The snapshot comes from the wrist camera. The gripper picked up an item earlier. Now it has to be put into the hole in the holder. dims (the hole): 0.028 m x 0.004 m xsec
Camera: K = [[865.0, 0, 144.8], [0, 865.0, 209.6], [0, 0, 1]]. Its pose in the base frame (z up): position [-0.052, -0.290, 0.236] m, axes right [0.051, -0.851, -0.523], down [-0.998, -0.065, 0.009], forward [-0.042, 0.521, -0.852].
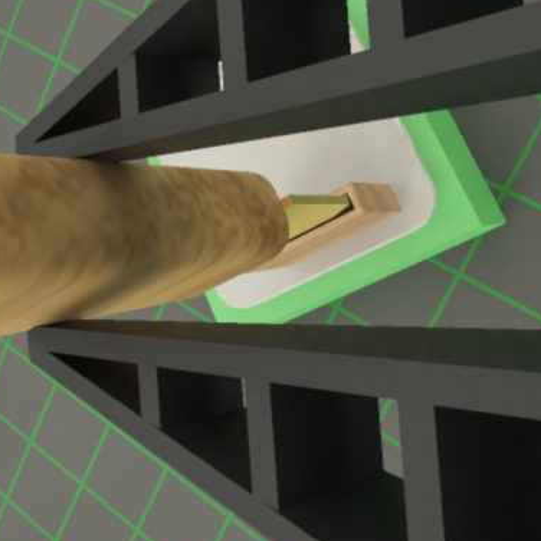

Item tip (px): (302, 230)
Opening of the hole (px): (292, 230)
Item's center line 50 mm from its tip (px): (169, 239)
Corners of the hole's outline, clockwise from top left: (234, 249), (347, 191), (355, 209), (242, 266)
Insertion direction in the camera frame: [0.52, -0.01, 0.85]
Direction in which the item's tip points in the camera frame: [0.52, -0.01, 0.85]
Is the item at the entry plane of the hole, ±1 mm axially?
No
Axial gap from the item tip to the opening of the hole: 16.2 mm
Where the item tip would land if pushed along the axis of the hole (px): (331, 227)
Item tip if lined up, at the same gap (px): (261, 232)
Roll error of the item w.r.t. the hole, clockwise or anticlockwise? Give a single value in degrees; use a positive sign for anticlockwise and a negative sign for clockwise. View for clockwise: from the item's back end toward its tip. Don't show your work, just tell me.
0
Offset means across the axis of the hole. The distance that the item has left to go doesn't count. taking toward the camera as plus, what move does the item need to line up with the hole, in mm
-8.4 mm
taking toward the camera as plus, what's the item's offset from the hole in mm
+8.4 mm
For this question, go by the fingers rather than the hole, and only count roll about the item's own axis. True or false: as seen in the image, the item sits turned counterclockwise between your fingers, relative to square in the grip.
True
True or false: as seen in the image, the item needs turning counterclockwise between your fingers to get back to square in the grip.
False
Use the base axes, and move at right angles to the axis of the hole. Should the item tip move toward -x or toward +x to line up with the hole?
-x
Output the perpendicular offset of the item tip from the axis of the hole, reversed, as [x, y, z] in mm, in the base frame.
[-1.1, 8.4, 0.0]
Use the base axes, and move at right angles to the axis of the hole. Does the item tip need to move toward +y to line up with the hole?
Yes
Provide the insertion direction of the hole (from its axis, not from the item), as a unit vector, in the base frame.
[0.00, 0.00, -1.00]
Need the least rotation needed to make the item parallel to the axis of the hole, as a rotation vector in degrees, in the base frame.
[0, 0, 0]
